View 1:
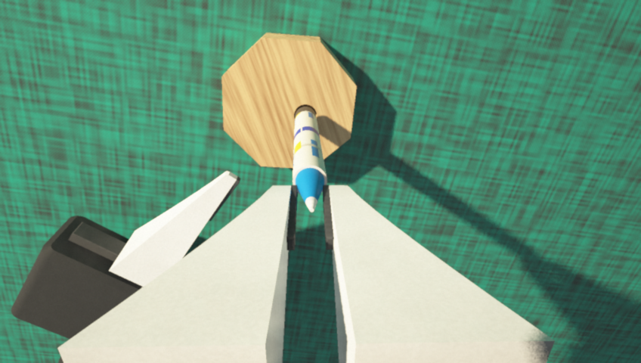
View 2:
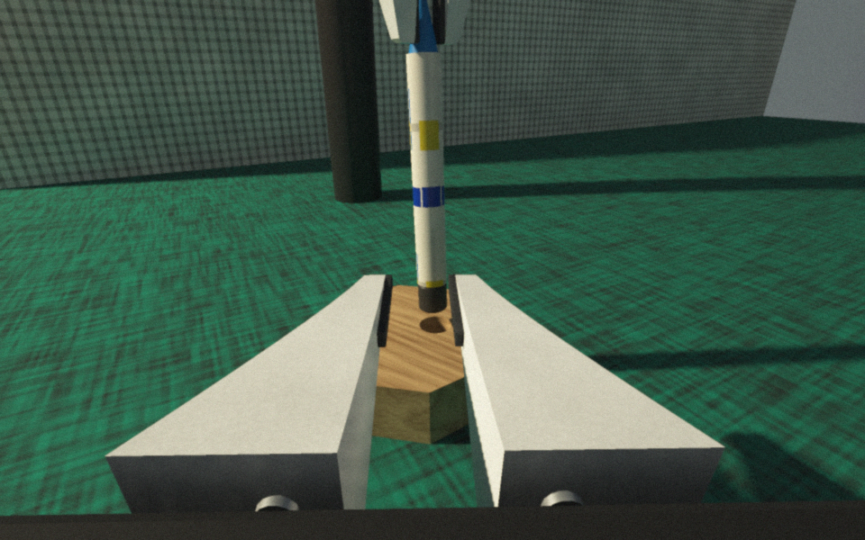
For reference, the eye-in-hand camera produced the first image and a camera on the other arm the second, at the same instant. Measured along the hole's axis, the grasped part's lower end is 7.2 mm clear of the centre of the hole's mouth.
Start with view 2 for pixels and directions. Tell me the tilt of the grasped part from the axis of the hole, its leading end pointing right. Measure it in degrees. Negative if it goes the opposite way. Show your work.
Leading end at [433, 308]
50 mm back along its center line: [428, 187]
If it were straight, that would be at [431, 189]
The difference has a component of 3.4 px left
At about 2.68 px/mm, that's 3.4 / 2.68 = 1.3 mm
Its rear end leans asin(1.3 / 50) = 1° that way, so its leading end points right
Answer: 1
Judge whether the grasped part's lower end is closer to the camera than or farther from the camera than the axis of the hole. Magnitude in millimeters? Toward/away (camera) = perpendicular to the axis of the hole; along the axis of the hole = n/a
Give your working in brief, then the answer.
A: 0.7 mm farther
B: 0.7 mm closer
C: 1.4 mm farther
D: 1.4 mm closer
View 2: leading end at [433, 308], hole at [435, 324]
View 1: leading end at [305, 116], hole at [305, 115]
Let g be the gap along the axis, d the offset away from view 2's camera, and s the offset to the right in view 2
s ≈ -0.9 mm
In view 2 it looks 6.8 mm out along the axis: 0.85 g + 0.52 d = 6.8
In view 1 it looks 0.6 mm out along the axis: 0.3 g - 0.78 d + 0.55 s = 0.6
Solving: g = 7.2 mm, d = 1.4 mm
Answer: C
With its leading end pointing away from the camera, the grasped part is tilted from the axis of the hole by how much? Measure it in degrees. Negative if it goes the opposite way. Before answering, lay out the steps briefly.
If it were straight, the grasped part would be seen about 61° from end-on
It's seen about 65° from end-on
Its rear end leans 65 - 61 = 4° farther from the camera, so its leading end points closer to the camera
Answer: -4
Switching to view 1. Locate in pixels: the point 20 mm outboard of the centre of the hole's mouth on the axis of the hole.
[305, 126]
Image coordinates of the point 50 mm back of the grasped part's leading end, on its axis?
[307, 142]
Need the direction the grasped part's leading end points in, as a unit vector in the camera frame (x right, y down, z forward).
[-0.05, -0.38, 0.92]
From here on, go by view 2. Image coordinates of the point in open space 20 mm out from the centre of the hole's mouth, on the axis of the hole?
[435, 281]
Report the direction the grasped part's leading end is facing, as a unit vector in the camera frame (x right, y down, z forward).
[0.03, 0.94, 0.34]
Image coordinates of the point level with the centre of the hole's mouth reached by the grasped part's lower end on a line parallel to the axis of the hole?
[433, 322]
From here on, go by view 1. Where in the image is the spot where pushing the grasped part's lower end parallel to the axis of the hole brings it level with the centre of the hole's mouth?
[305, 112]
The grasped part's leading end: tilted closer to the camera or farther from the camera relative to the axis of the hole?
farther
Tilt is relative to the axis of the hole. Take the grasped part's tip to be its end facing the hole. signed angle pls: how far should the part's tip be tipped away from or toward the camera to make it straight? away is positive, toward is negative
-4°
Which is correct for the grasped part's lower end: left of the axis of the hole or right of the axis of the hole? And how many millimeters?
0.0 mm
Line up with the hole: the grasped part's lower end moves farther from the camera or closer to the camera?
farther
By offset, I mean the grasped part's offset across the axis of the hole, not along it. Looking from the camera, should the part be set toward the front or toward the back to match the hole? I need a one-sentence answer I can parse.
It should be set toward the back.
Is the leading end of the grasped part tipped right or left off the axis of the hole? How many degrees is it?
left, 1 deg
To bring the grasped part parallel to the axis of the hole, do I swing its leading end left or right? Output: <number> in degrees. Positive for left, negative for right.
-1
